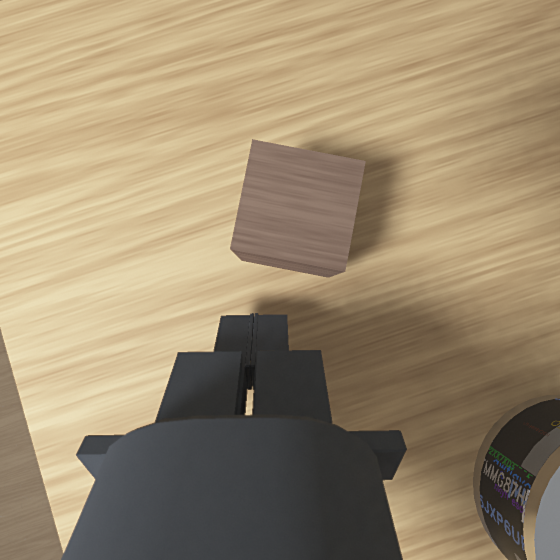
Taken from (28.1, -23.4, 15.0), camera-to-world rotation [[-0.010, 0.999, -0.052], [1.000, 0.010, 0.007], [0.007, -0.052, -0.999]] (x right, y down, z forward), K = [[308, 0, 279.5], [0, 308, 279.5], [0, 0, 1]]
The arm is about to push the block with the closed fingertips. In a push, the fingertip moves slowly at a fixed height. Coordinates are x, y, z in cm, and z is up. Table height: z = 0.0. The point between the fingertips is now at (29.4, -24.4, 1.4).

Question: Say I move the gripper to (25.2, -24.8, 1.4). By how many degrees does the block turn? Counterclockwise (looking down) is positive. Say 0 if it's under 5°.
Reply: -19
